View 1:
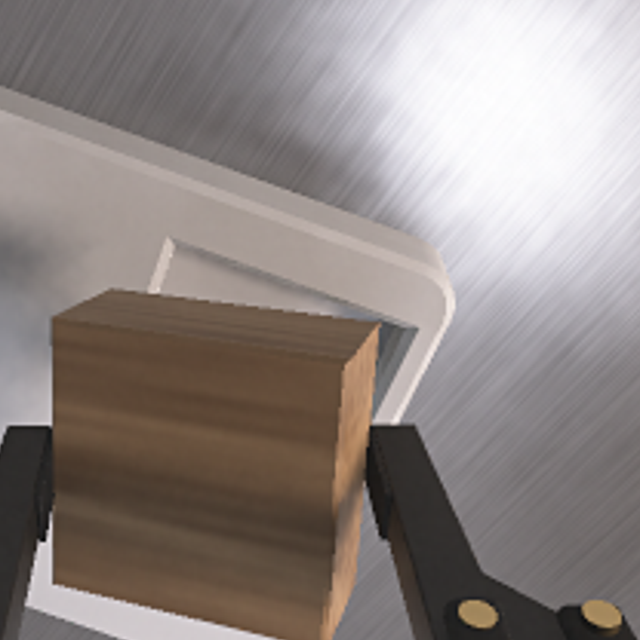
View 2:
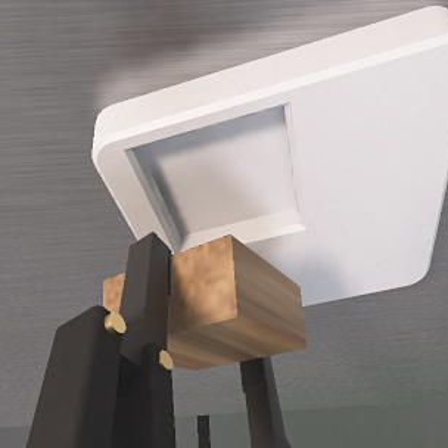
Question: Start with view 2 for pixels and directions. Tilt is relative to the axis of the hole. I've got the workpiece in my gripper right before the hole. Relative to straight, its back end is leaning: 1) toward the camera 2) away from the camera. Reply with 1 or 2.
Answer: 2

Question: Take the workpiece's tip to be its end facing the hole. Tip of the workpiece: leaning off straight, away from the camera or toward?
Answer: Toward

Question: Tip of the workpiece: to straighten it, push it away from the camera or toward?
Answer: Away

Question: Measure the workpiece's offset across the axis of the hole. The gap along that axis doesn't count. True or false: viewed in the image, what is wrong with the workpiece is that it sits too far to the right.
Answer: False

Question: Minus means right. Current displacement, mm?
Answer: 8.9 mm

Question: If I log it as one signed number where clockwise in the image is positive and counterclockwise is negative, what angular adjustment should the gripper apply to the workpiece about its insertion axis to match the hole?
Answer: 19°

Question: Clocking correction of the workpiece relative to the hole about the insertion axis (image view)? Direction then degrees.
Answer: CW 19 deg

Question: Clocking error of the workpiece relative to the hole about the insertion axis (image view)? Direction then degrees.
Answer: CCW 19 deg

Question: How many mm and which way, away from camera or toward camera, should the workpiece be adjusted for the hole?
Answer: 5.6 mm toward the camera.

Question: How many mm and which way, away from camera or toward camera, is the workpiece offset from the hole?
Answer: 5.6 mm away from the camera.

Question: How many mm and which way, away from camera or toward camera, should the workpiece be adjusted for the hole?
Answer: 5.6 mm toward the camera.
